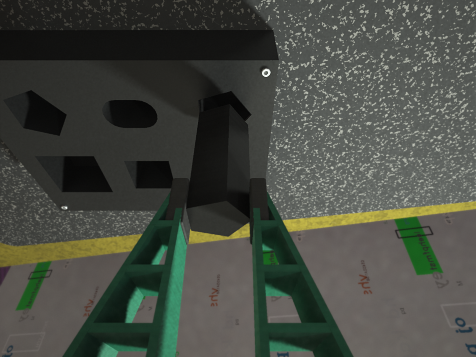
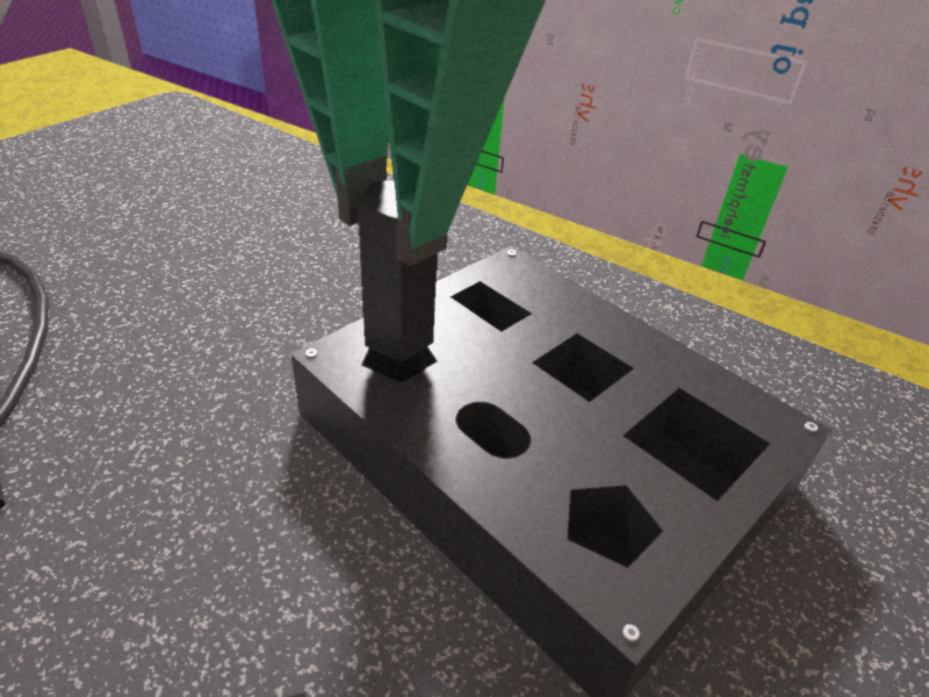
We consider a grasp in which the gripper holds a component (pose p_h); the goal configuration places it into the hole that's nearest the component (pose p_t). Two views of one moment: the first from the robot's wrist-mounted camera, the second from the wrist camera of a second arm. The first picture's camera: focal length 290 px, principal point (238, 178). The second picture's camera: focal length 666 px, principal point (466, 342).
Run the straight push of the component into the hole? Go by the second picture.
Yes. It's lined up and straight, so guide it straight in.

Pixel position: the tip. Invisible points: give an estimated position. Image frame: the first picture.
(222, 124)

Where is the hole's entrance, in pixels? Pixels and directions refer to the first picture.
(222, 114)

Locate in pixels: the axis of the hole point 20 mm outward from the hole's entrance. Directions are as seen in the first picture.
(221, 140)

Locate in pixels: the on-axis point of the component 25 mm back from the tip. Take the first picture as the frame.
(220, 160)

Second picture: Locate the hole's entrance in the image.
(399, 355)

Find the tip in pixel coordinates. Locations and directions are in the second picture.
(398, 337)

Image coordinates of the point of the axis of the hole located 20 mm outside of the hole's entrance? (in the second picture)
(398, 313)

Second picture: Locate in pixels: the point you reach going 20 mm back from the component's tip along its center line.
(398, 293)

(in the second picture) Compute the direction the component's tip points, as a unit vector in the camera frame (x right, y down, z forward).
[-0.06, 0.76, 0.64]

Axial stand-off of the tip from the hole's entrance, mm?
9 mm

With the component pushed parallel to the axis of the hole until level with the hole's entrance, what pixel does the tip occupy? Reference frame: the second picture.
(398, 355)

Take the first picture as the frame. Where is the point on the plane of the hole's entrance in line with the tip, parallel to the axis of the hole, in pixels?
(222, 114)
